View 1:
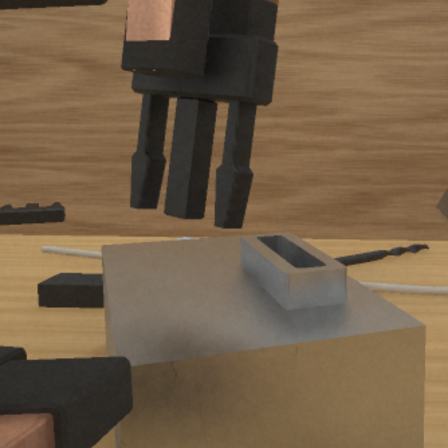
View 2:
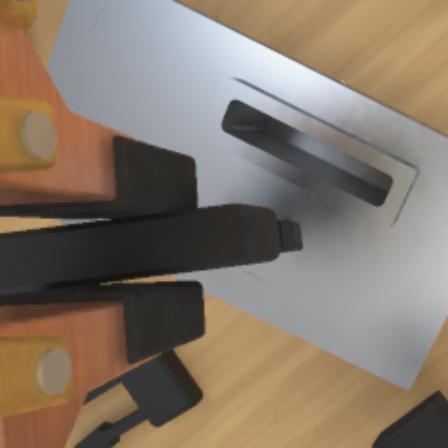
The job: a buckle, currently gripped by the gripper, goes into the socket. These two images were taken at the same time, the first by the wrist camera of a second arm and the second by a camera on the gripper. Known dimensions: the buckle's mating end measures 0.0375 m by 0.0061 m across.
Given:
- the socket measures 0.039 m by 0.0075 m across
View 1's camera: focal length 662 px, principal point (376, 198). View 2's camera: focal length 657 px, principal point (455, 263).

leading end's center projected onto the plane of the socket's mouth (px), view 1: (184, 252)
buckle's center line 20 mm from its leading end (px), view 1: (193, 135)
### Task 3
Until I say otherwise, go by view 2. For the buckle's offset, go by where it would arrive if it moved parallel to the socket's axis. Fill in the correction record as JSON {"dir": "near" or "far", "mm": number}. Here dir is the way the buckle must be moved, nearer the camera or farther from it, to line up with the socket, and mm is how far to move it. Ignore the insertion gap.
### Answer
{"dir": "near", "mm": 20.7}
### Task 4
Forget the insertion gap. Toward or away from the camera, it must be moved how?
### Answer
Toward the camera
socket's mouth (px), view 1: (288, 250)
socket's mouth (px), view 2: (307, 153)
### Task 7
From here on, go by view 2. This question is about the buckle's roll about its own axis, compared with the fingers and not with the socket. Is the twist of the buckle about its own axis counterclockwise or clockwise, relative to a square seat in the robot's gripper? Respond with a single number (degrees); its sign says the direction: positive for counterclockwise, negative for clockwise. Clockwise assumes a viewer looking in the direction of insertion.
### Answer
+5
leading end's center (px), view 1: (183, 217)
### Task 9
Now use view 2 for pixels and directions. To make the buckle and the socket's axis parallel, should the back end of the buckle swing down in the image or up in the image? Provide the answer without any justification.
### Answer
down
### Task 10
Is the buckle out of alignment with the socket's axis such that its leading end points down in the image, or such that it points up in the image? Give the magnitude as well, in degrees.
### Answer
7° down
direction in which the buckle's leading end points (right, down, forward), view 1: [-0.13, 0.99, 0.05]
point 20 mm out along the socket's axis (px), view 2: (277, 155)
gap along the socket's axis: 8.8 mm
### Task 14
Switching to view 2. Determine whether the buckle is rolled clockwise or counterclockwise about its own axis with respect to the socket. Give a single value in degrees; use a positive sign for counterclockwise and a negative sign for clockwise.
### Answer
+34
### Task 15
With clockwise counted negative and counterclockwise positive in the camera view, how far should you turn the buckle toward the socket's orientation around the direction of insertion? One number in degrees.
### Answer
-34°
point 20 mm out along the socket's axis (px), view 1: (287, 170)
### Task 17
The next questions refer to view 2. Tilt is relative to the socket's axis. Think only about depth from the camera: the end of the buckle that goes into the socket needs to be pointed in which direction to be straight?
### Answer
Toward the camera
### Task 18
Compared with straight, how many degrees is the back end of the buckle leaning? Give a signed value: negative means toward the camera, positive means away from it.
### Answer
-4°
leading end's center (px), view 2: (222, 245)
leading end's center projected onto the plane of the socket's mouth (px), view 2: (238, 239)
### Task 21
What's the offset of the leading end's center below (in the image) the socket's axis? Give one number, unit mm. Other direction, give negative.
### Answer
+14.2
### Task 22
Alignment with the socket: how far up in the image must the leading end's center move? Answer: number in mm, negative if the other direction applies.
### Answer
+14.2
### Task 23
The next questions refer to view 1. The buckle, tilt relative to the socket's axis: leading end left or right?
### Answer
left
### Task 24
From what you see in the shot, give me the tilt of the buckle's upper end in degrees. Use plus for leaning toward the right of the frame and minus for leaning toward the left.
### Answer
8°
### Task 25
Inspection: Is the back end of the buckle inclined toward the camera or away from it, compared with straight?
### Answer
The back end is inclined 3° away from the camera.
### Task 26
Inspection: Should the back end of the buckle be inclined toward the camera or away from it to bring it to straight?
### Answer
The back end should be inclined 3° toward the camera.
